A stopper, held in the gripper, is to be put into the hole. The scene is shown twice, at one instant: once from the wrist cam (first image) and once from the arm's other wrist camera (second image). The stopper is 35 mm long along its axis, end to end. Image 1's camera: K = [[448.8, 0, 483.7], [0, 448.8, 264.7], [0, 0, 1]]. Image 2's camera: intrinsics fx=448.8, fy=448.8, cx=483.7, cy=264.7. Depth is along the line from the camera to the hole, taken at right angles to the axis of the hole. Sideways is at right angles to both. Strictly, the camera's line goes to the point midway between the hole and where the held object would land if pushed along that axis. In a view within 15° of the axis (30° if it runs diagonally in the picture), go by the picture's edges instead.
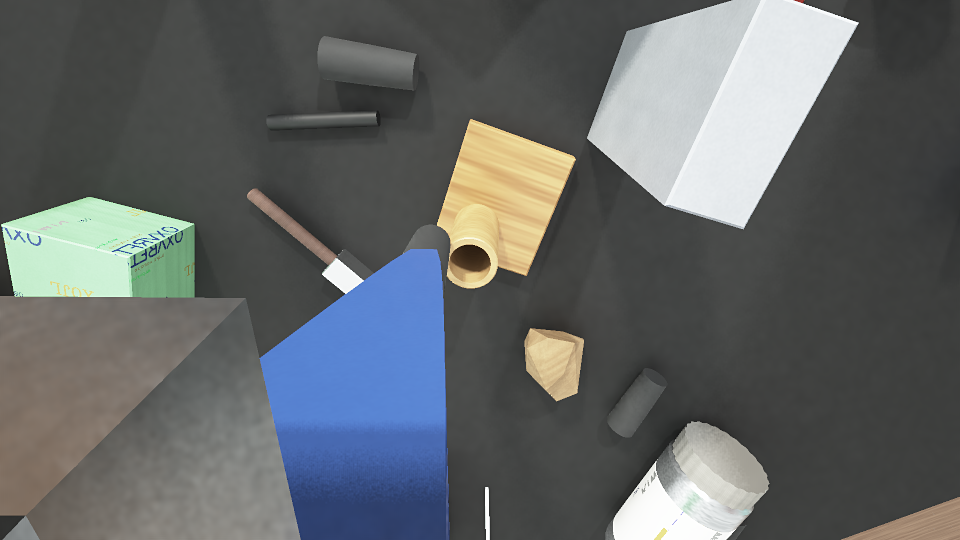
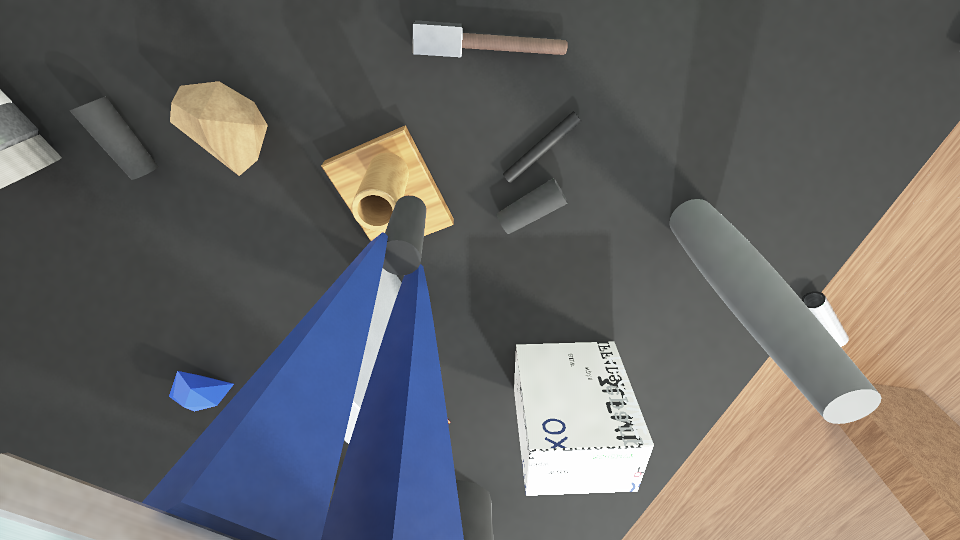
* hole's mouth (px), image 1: (469, 264)
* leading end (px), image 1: (431, 242)
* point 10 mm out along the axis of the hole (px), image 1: (467, 276)
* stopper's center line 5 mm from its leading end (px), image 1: (429, 248)
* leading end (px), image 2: (410, 209)
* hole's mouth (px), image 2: (375, 210)
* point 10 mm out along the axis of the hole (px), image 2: (371, 222)
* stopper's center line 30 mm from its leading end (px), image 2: (401, 250)
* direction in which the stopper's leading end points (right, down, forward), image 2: [-0.02, -0.59, 0.81]
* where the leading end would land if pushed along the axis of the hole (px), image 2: (411, 206)
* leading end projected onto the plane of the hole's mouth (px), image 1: (432, 240)
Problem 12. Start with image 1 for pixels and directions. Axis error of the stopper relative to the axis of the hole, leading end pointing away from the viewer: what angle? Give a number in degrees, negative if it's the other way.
1
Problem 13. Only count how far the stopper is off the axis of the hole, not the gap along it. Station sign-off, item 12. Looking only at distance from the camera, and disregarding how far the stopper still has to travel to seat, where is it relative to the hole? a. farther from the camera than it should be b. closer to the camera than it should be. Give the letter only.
b
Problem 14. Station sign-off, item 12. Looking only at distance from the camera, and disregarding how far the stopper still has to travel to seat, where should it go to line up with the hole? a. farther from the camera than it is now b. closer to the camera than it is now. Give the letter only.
a
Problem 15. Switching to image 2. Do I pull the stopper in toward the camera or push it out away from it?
Push it out away from the camera, 7 mm.
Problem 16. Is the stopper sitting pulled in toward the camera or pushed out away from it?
Pulled in toward the camera, 7 mm.
